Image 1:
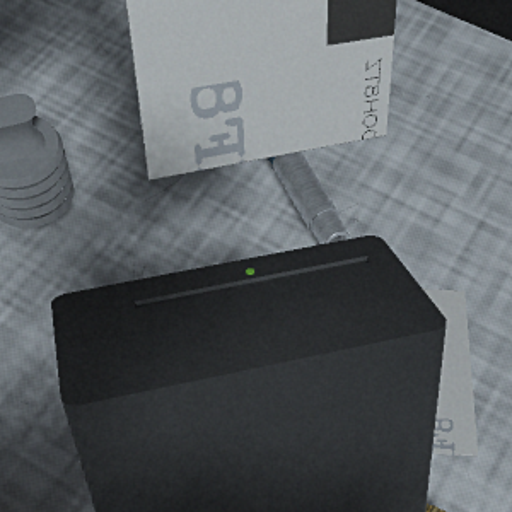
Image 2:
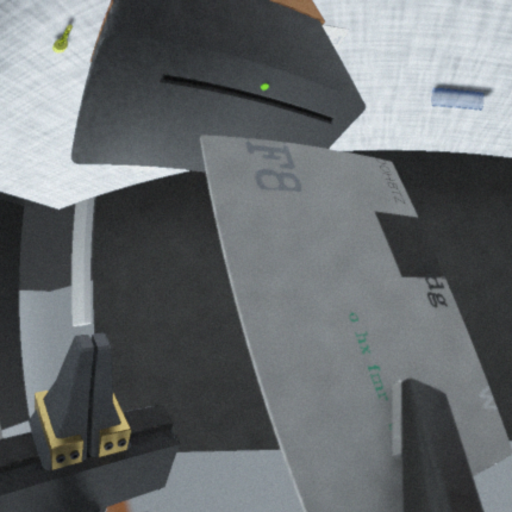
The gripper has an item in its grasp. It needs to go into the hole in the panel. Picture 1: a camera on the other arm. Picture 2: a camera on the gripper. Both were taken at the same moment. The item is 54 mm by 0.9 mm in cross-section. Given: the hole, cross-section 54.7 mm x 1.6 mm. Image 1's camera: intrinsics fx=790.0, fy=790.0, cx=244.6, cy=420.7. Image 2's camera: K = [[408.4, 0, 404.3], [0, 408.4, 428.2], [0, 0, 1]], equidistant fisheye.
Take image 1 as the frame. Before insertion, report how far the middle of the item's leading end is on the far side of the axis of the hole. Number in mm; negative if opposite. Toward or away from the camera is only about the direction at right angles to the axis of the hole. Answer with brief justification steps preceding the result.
Image 1: tip at (271, 156), hole at (254, 281)
Image 2: tip at (307, 146), hole at (256, 97)
Let g be the gap along the axis, d the offset away from image 1's camera, and s the offset to the right in image 1
s ≈ 5.5 mm
In image 1 it looks 25.9 mm out along the axis: 0.85 g + 0.52 d - 0.01 s = 25.9
In image 2 it looks 15.9 mm out along the axis: 0.59 g - 0.48 d + 0.65 s = 15.9
Solving: g = 26.4 mm, d = 6.8 mm
Answer: 6.8

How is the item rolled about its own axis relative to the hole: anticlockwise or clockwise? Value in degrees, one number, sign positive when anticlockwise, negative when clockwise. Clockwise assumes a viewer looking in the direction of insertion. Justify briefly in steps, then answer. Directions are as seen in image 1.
Across its tip, its midline runs from (155, 178) to (379, 136)
Matched to the hole, that would run from (152, 173) to (384, 140)
So it's rolled about 6° anticlockwise
Answer: 6

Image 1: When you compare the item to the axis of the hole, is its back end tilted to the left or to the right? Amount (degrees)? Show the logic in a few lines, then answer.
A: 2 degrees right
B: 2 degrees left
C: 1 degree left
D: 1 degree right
Tip at (271, 156)
20 mm back along its center line: (269, 58)
If it were straight, that would be at (265, 58)
The difference has a component of 3.7 px to the right
At about 5.09 px/mm, that's 3.7 / 5.09 = 0.7 mm
Its back end leans asin(0.7 / 20) = 2° that way, so its tip points to the left
Answer: A

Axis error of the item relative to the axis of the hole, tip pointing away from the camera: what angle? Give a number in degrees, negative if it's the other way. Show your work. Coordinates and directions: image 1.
If it were straight, the item would be seen about 67° from end-on
It's seen about 67° from end-on
Its back end leans 67 - 67 = 0°
Answer: 0

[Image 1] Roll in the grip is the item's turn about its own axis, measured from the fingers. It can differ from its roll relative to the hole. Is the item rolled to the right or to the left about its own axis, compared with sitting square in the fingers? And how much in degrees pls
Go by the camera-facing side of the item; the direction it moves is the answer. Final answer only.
Right, 6 degrees
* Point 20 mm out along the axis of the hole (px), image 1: (248, 200)
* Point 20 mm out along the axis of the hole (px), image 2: (268, 139)
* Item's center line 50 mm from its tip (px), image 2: (374, 323)
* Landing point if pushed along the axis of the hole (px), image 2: (287, 89)
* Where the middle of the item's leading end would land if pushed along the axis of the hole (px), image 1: (277, 264)
